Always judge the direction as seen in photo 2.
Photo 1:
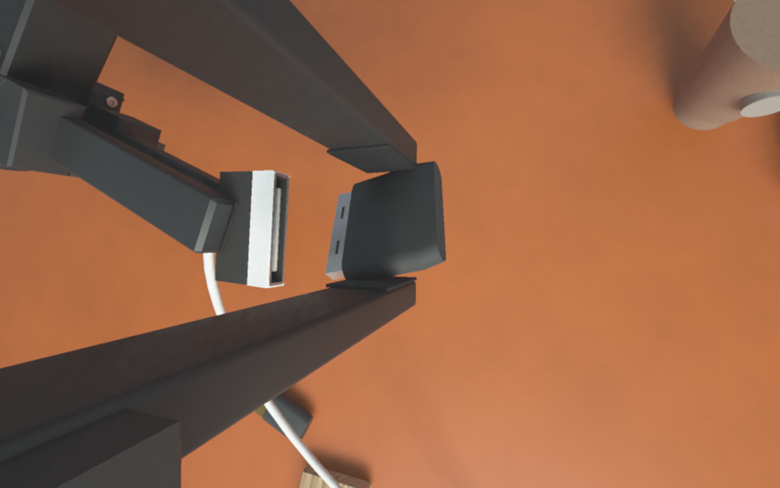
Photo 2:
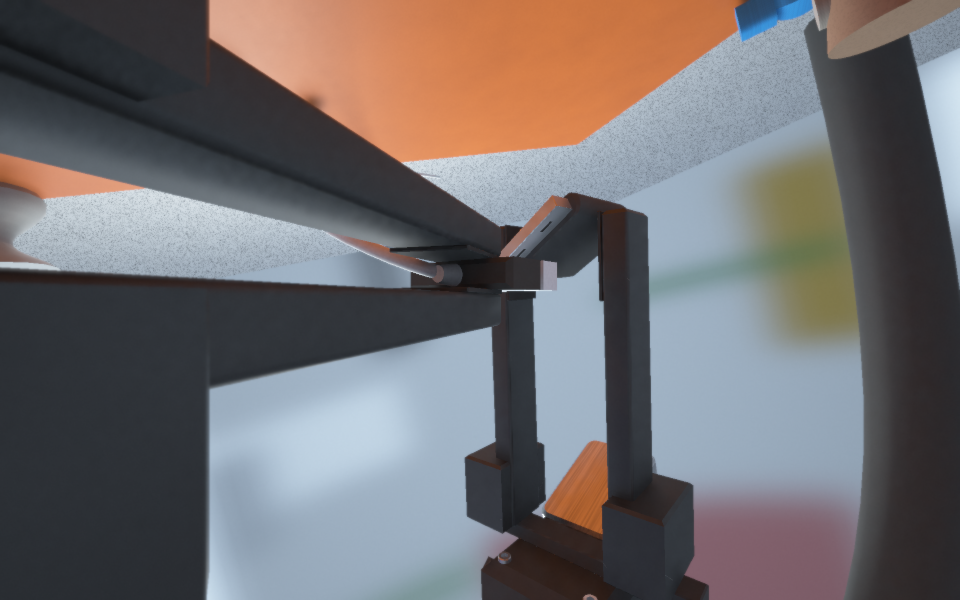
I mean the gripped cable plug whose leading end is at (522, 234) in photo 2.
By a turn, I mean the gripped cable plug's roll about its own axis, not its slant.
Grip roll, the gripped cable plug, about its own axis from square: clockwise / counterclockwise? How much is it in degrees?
31.4° counterclockwise

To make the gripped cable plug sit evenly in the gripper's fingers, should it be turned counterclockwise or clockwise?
clockwise
